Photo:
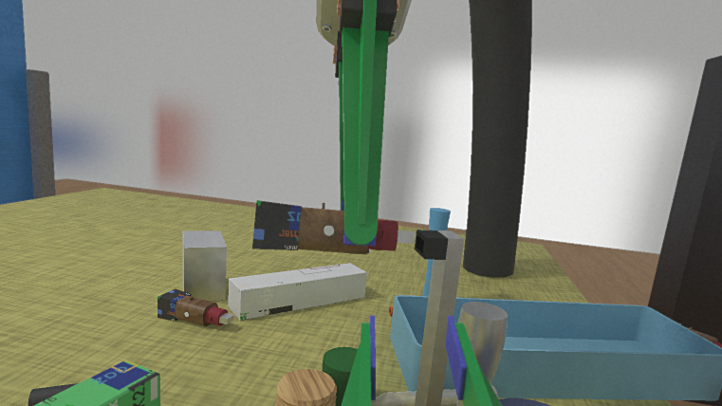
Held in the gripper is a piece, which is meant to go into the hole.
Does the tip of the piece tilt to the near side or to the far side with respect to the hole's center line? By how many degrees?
7° to the near side
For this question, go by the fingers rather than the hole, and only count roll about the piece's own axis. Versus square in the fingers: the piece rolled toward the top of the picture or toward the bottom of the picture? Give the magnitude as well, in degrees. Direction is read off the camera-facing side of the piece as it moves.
12° down
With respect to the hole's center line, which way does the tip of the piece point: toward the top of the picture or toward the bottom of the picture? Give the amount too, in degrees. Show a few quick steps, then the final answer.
Tip at (412, 237)
50 mm back along its center line: (297, 227)
If it were straight, that would be at (297, 233)
The difference has a component of 5.4 px toward the top of the picture
At about 2.37 px/mm, that's 5.4 / 2.37 = 2.3 mm
Its rear end leans asin(2.3 / 50) = 3° that way, so its tip points toward the bottom of the picture
Answer: 3° down
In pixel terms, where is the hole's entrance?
(419, 244)
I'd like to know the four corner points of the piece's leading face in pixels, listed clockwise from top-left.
(410, 231), (414, 232), (413, 243), (409, 242)
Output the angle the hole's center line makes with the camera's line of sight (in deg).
71
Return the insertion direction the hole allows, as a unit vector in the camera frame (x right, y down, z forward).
[0.98, 0.05, 0.22]
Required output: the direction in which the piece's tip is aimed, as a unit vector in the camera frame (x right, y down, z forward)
[0.99, 0.09, 0.10]
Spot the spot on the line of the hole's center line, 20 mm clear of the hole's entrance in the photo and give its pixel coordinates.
(375, 242)
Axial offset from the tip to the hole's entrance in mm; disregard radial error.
3.5 mm
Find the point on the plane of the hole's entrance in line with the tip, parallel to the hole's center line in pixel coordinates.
(419, 237)
